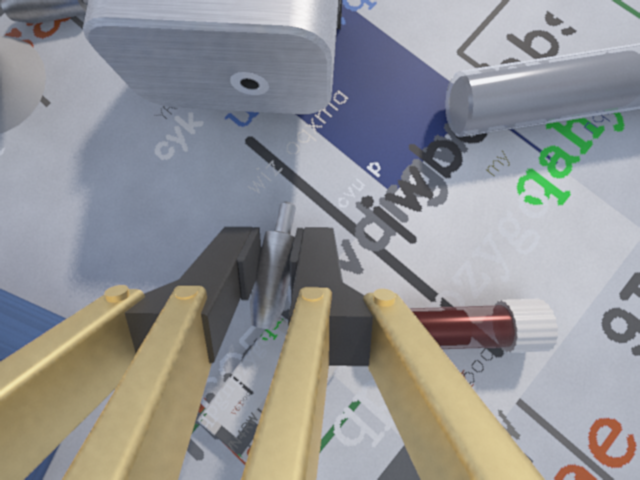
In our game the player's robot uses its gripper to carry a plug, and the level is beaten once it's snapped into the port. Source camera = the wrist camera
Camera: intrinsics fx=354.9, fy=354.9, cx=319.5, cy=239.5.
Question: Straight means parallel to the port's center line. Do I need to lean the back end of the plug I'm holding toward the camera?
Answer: Yes.
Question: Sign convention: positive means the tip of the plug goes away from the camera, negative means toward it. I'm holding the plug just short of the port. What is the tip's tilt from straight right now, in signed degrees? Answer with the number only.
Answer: -2
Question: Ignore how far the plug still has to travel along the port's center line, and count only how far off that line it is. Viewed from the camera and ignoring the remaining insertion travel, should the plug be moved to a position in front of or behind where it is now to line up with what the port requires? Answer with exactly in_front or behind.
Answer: in_front
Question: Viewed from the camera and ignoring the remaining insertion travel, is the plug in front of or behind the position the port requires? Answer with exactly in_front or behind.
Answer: behind
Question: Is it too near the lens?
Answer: No
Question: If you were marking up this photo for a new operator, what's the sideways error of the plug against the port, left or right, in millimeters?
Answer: Right, 15.5 mm
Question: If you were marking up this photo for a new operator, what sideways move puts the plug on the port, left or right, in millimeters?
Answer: Left, 15.5 mm
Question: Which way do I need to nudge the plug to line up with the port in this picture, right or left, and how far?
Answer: Left, 15.5 mm
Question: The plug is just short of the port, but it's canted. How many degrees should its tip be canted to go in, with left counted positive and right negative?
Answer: +7°
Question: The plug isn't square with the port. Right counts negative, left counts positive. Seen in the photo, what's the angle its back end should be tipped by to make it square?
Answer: -7°
